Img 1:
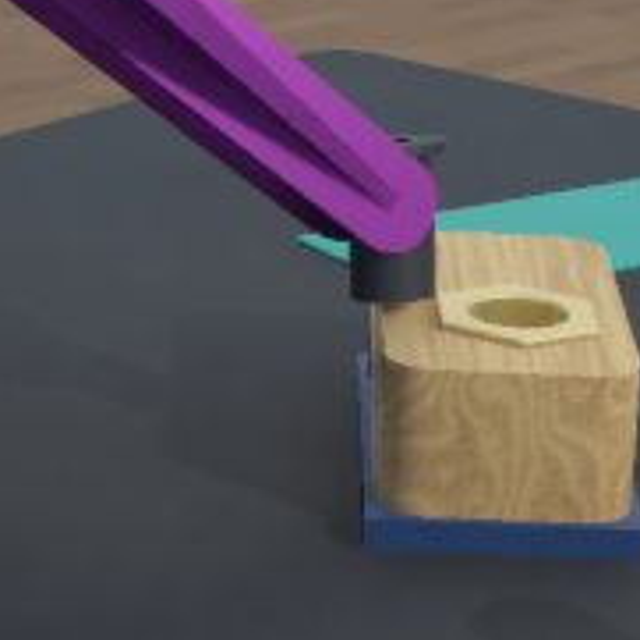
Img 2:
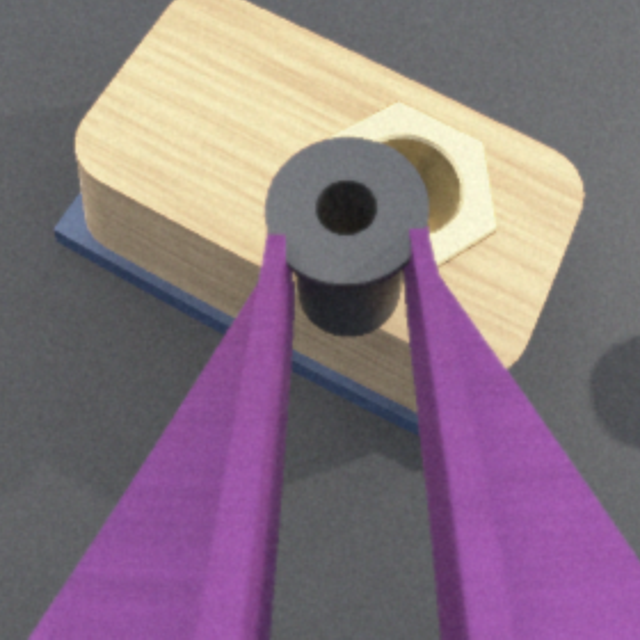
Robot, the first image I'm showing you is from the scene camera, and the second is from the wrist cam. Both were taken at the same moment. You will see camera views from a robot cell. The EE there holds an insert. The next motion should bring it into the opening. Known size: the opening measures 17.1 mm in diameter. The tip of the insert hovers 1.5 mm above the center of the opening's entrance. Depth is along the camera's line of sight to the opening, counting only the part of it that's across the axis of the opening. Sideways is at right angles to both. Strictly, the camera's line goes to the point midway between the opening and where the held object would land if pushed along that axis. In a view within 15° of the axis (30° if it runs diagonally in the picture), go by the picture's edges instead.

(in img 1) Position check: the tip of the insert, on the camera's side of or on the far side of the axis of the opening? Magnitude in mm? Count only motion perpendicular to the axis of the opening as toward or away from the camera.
camera's side, 0.9 mm
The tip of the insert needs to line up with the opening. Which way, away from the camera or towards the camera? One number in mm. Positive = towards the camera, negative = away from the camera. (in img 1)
-0.9
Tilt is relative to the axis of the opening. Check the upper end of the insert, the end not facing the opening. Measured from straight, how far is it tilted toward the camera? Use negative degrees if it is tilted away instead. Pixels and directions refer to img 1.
-9°
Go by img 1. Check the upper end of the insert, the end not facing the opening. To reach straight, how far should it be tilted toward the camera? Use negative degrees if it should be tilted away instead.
9°
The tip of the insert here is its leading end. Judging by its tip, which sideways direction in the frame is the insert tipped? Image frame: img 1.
Right
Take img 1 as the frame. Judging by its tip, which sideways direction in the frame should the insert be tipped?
Left
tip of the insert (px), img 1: (393, 296)
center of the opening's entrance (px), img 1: (517, 311)
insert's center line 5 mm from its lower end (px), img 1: (392, 266)
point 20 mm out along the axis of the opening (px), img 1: (525, 197)
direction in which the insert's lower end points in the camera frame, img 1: [0.03, 1.00, 0.02]
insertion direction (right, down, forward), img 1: [-0.06, 0.98, 0.17]
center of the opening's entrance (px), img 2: (409, 183)
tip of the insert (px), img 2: (349, 288)
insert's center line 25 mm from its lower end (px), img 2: (346, 212)
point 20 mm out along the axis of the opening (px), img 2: (439, 115)
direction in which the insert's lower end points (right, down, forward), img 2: [0.13, 0.55, 0.83]
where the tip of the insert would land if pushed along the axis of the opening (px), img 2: (347, 292)
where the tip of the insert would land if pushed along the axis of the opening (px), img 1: (393, 304)
